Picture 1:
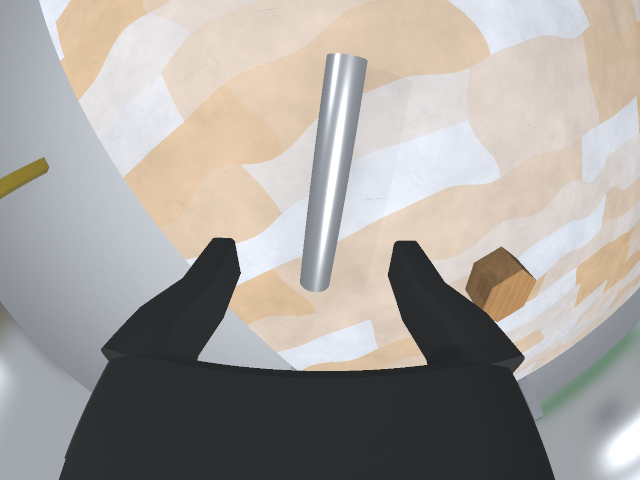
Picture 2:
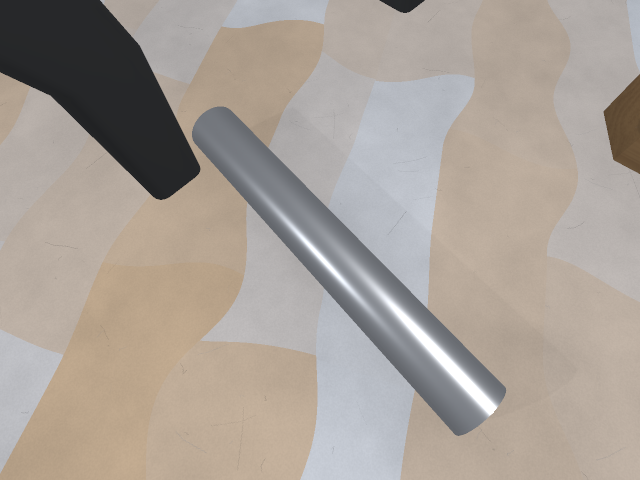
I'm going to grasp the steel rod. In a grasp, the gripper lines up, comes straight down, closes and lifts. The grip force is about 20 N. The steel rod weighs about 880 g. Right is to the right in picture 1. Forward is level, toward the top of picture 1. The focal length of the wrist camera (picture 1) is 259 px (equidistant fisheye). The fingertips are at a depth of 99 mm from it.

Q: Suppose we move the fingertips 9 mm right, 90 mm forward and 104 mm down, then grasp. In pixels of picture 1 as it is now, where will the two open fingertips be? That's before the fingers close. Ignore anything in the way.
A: (284, 55) and (373, 57)

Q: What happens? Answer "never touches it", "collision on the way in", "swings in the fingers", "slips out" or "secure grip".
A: swings in the fingers
